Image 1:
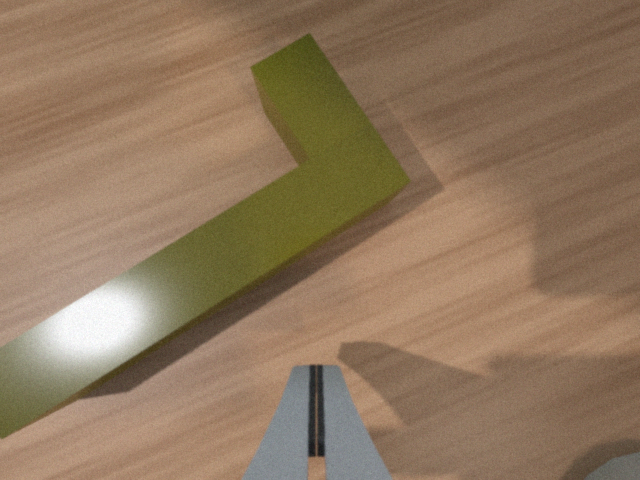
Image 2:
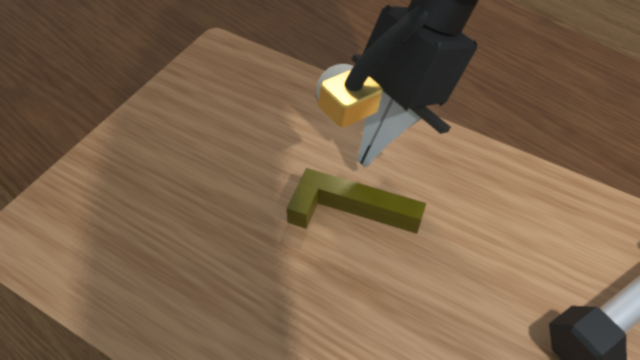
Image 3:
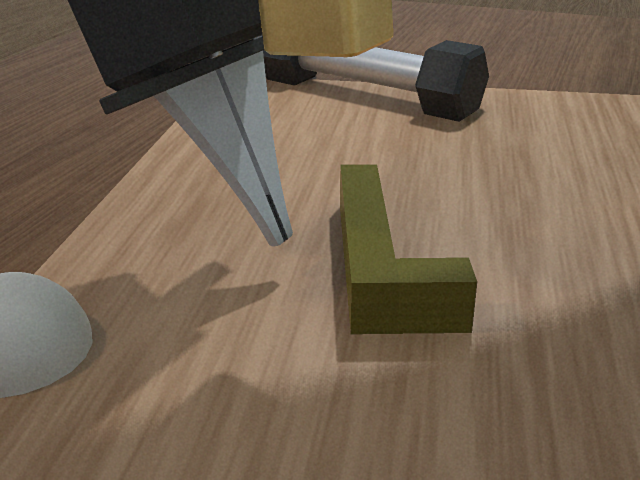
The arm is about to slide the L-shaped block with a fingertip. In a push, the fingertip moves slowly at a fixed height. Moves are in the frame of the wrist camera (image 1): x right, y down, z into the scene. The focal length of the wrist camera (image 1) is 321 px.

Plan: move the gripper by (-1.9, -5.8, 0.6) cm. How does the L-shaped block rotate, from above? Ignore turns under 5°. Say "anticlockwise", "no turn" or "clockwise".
anticlockwise
